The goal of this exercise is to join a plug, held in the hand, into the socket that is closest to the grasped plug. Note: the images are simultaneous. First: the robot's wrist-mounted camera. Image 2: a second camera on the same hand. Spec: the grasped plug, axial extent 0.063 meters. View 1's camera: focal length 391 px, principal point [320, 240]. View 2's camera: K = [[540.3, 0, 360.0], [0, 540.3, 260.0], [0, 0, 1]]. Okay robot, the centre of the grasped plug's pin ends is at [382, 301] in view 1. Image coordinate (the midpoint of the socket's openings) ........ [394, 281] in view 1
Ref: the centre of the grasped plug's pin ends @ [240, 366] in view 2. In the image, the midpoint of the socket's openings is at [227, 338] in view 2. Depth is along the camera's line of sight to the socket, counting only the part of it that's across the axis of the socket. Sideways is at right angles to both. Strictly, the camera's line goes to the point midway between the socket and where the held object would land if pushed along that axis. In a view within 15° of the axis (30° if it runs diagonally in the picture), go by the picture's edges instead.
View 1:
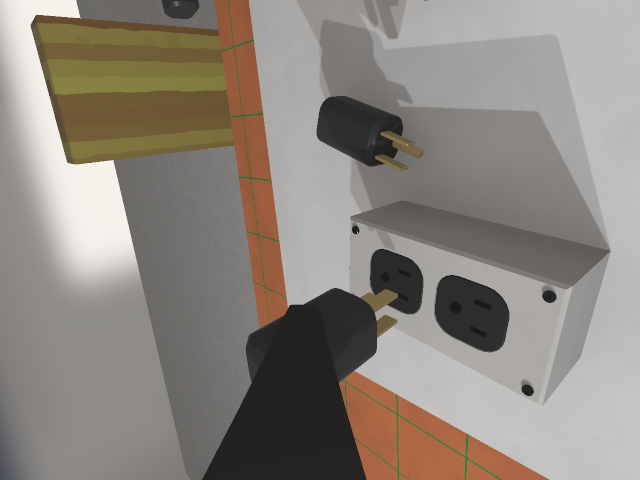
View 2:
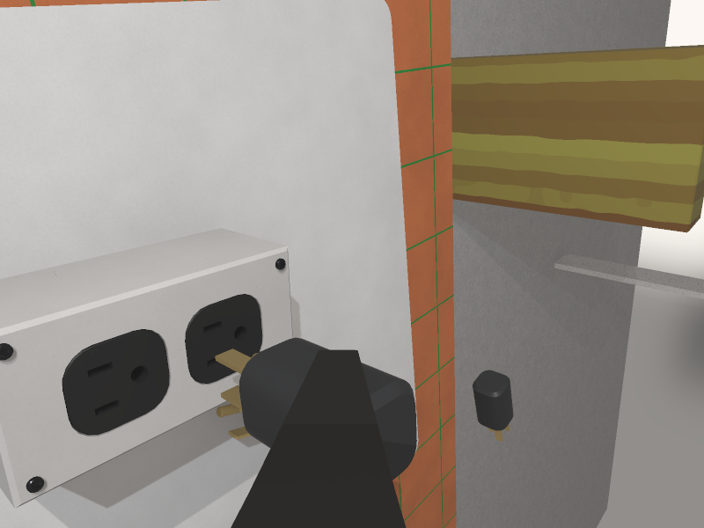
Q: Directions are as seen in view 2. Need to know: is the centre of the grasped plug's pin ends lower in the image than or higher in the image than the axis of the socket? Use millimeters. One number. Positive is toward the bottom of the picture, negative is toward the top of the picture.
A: +6.1
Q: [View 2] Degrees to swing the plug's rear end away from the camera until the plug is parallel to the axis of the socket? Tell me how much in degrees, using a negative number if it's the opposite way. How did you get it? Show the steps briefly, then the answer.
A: If it were straight, the plug would be seen about 43° from end-on
It's seen about 39° from end-on
Its rear end leans 43 - 39 = 4° nearer to the camera, so its leading end points further from the camera
=> +4
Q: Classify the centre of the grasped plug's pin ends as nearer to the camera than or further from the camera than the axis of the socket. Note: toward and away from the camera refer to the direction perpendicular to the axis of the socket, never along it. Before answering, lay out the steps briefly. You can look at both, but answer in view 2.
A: View 2: leading end at [240, 366], socket at [227, 338]
View 1: leading end at [382, 301], socket at [394, 281]
Let g be the gap along the axis, d the offset away from view 2's camera, and s the offset downward in view 2
s ≈ 6.1 mm
In view 2 it looks 7.7 mm out along the axis: 0.65 g + 0.76 d - 0.02 s = 7.7
In view 1 it looks 5.3 mm across the axis (down is positive): -0.99 d - 0.12 s = 5.3
Solving: g = 19.2 mm, d = -6.1 mm
=> Nearer
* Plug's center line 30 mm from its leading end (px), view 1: [334, 333]
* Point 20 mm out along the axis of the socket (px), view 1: [366, 295]
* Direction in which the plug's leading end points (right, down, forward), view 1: [0.71, -0.31, 0.63]
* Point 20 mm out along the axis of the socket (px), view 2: [263, 356]
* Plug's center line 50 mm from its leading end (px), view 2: [350, 424]
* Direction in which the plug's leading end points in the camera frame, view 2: [-0.71, -0.16, 0.68]
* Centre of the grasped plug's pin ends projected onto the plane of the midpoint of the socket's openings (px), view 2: [206, 348]
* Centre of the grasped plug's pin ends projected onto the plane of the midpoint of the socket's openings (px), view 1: [409, 286]
